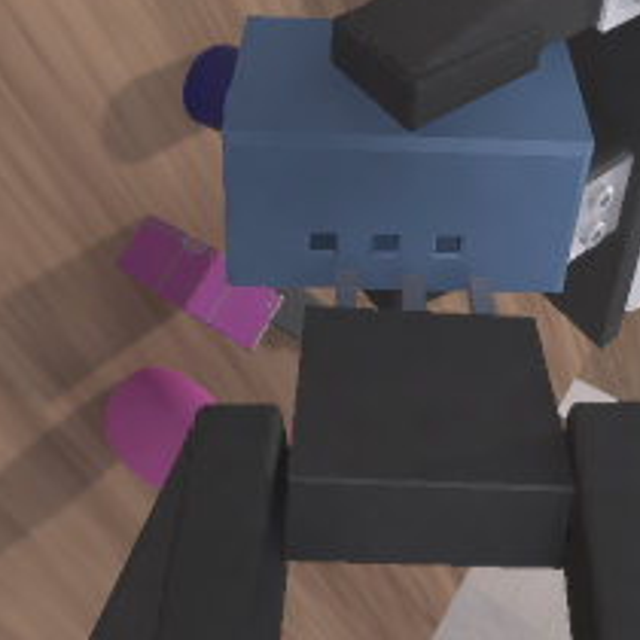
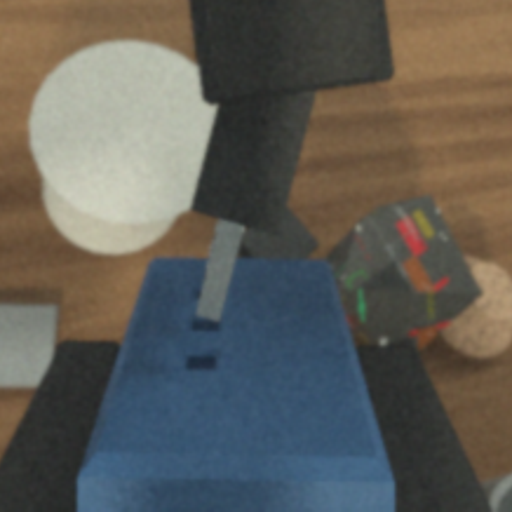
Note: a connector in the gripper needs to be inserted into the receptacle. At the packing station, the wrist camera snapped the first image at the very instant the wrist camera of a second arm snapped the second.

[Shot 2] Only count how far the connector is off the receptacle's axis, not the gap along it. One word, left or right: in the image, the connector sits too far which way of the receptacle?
right
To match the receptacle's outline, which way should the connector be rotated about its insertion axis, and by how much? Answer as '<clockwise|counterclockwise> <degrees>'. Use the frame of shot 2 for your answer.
counterclockwise 2
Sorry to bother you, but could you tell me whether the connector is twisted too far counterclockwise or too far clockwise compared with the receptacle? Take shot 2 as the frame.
Clockwise
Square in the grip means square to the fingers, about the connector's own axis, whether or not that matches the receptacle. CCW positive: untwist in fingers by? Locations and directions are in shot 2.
+6°
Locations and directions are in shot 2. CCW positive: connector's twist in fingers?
-6°
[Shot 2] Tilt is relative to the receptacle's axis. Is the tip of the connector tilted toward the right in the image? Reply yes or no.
no
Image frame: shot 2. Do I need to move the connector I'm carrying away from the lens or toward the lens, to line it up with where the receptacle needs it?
I need to move it away from the lens.
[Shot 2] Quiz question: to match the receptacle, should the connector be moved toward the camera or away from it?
Away from it
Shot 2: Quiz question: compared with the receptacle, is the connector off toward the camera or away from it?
Toward it
